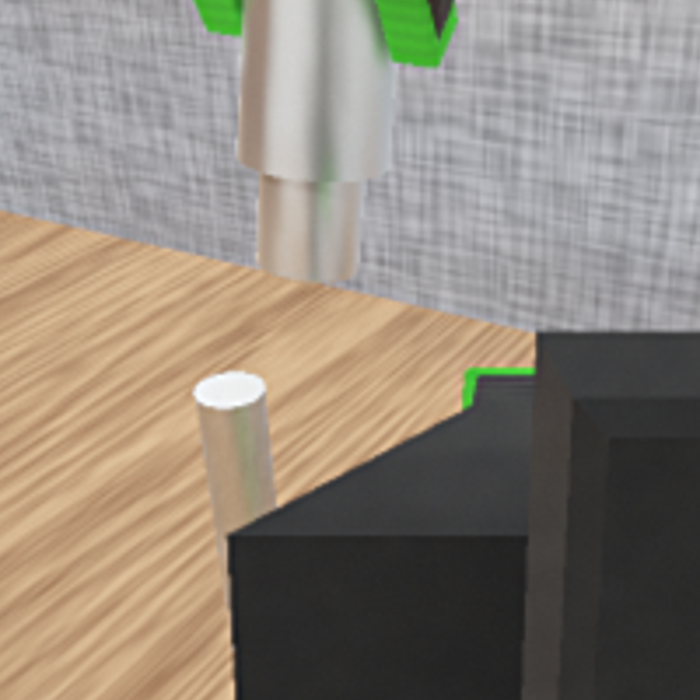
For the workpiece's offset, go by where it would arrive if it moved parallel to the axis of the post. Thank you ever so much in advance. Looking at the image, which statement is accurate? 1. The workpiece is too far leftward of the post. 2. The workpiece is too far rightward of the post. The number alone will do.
2
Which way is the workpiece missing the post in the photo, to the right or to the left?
It's missing it to the right.
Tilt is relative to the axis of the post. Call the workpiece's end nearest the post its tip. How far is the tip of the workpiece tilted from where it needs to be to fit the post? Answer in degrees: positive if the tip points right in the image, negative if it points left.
-7°
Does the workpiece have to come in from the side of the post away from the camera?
Yes
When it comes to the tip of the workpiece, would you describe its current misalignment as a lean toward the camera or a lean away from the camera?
Toward
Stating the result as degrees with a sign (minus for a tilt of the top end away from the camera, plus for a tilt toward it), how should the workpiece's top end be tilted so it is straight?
+3°
